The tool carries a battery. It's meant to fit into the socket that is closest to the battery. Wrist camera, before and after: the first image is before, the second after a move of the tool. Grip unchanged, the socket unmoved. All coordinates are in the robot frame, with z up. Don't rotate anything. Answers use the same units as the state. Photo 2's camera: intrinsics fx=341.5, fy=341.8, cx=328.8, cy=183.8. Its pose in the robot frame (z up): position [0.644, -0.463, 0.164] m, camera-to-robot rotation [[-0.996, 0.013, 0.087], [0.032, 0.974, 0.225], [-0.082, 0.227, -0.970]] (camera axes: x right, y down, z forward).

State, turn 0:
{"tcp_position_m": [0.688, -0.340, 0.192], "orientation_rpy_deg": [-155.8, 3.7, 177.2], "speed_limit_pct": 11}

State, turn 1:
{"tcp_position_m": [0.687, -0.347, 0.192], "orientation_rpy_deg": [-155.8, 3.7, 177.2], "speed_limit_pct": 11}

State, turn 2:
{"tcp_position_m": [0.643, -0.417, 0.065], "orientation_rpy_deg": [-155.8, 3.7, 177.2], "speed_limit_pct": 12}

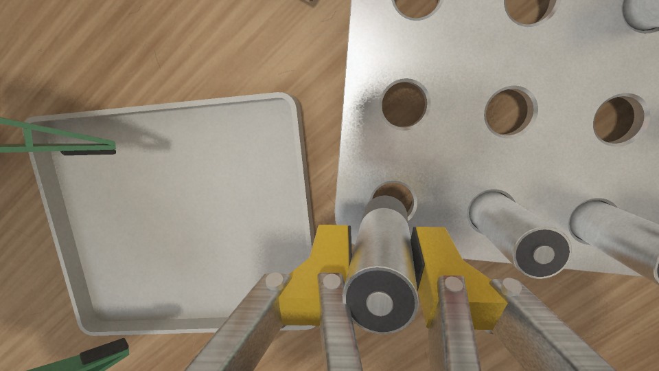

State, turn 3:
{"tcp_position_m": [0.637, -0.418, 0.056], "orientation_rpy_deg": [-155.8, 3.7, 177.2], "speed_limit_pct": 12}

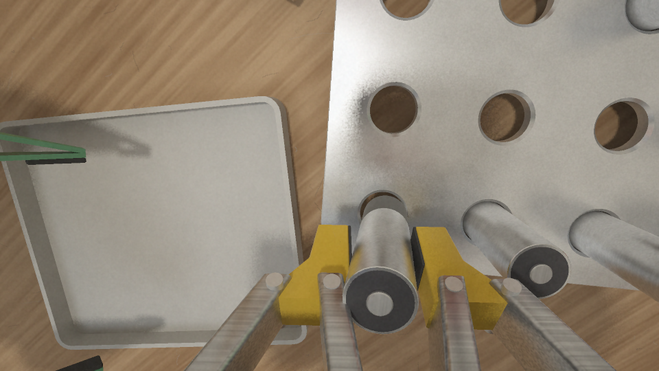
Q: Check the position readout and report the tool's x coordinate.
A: 0.637
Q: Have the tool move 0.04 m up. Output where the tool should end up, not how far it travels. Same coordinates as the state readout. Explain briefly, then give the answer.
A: Now at [0.637, -0.418, 0.056]
Move by [0.000, 0.000, 0.040]
x: 0.637 + 0.000 = 0.637
y: -0.418 + 0.000 = -0.418
z: 0.056 + 0.040 = 0.096
=> [0.637, -0.418, 0.096]
